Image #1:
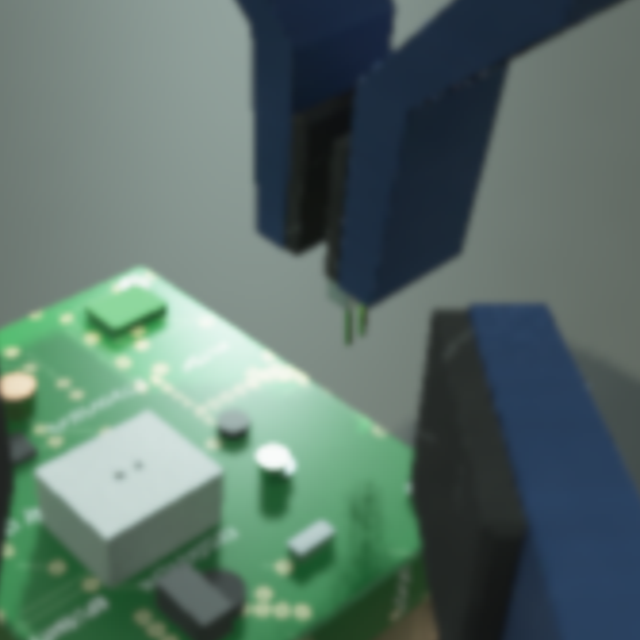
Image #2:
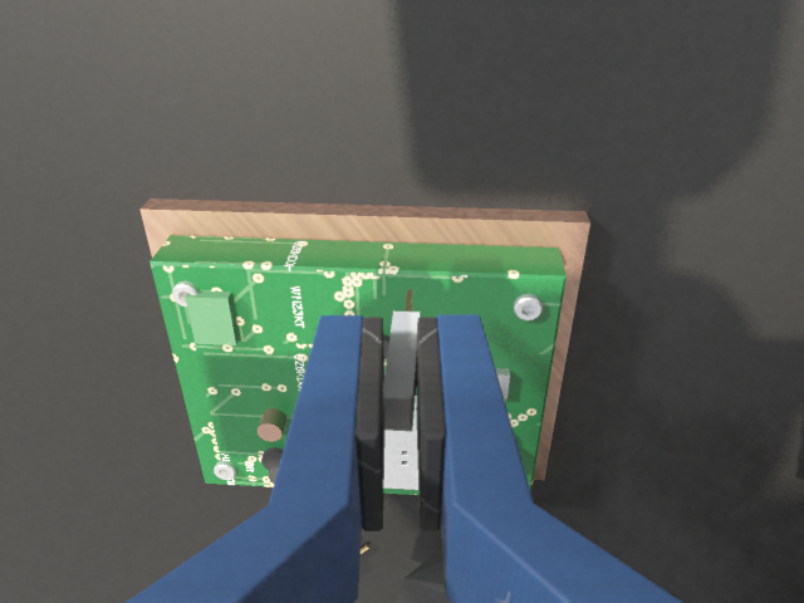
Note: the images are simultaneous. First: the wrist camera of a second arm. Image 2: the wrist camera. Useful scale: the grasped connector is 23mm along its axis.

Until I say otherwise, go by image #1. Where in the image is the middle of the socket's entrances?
(129, 470)
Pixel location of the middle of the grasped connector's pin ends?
(355, 339)
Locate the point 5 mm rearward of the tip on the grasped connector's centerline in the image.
(356, 307)
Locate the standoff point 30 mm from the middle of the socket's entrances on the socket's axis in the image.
(116, 241)
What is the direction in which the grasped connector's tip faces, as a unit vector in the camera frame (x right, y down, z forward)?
[0.05, 0.81, 0.58]
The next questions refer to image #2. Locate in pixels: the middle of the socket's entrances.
(404, 458)
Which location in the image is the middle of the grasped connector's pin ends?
(410, 298)
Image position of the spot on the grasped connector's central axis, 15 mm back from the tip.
(402, 369)
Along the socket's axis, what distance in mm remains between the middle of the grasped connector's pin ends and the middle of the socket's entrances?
1.8 mm
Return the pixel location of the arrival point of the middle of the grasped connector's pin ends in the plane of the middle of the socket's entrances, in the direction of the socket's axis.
(410, 292)
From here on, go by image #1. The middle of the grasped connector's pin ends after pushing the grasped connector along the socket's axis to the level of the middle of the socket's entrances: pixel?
(354, 350)
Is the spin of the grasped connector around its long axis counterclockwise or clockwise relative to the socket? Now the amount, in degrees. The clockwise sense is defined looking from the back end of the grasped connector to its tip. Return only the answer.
0°
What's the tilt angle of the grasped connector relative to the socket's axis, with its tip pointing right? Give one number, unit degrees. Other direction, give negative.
+3
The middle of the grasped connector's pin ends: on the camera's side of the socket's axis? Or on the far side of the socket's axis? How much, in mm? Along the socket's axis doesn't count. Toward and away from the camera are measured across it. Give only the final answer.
23.2 mm to the far side
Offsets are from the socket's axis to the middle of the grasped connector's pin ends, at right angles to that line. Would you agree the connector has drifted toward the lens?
No
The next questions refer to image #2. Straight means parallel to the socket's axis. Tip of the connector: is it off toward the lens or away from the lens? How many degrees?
Toward the lens, 4°
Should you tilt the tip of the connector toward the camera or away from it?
away
